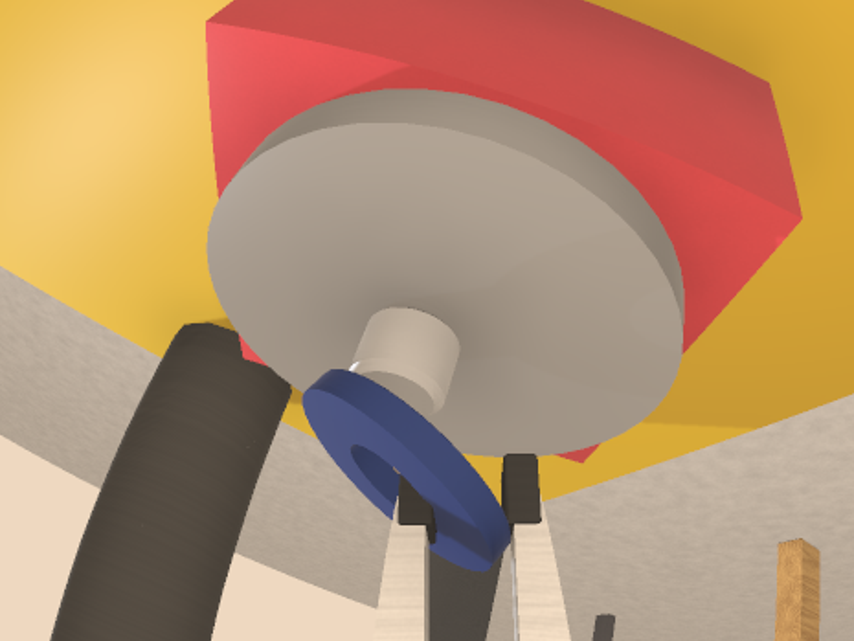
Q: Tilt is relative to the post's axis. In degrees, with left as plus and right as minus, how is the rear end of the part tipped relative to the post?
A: +25°
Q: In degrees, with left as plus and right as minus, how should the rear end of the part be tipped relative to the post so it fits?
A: -25°
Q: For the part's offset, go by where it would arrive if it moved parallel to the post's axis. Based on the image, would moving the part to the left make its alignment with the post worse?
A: No
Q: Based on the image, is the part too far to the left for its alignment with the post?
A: No
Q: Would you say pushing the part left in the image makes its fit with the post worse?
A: No
